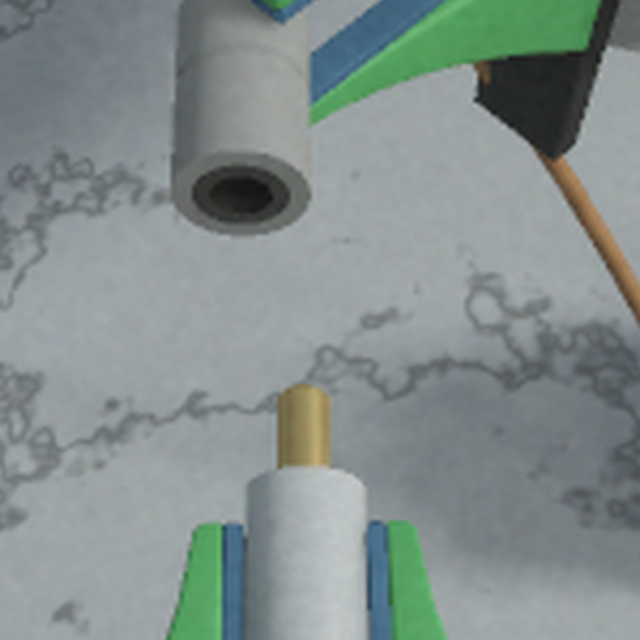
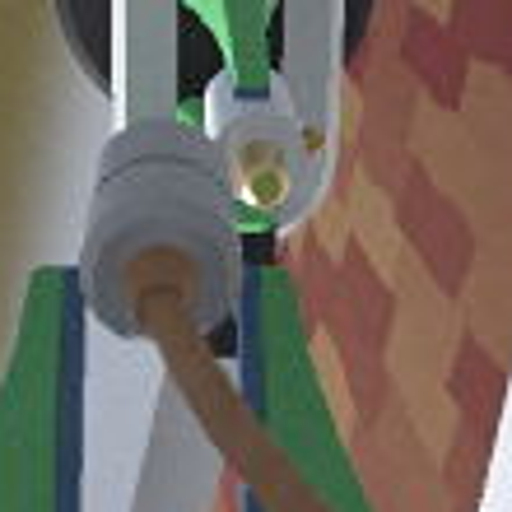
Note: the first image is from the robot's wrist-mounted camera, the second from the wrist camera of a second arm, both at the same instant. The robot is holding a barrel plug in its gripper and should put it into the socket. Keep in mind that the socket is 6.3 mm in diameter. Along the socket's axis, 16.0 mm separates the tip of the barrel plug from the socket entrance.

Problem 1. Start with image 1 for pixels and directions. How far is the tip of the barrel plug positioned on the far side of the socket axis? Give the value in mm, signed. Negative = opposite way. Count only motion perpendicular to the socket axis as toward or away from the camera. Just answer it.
12
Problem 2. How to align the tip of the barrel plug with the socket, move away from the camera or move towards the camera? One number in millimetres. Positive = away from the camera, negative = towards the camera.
-12
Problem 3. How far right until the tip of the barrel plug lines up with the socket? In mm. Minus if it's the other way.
-6
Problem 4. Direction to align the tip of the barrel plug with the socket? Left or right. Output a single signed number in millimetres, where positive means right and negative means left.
-6
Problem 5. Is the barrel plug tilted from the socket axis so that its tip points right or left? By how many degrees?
0 degrees
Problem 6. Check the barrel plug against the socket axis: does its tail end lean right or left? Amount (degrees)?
0 degrees
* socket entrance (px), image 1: (240, 195)
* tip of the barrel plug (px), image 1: (303, 392)
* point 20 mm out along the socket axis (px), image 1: (238, 372)
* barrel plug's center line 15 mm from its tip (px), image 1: (304, 527)
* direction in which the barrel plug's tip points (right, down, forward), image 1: [-0.02, -0.92, 0.40]
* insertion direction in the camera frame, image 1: [-0.02, -0.92, 0.40]
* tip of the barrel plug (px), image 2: (265, 188)
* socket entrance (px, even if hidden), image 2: (161, 184)
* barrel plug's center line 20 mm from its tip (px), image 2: (254, 137)
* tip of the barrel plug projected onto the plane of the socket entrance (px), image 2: (277, 240)
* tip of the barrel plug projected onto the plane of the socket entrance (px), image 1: (301, 262)
